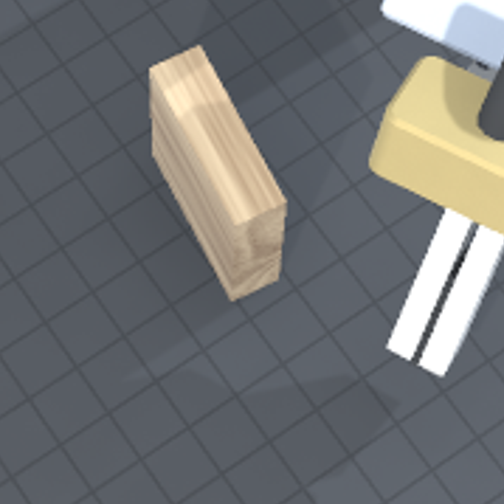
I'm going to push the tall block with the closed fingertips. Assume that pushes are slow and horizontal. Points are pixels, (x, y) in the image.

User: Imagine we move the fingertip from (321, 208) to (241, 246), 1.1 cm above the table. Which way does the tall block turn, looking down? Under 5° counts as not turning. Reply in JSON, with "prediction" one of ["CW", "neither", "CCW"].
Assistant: {"prediction": "CW"}
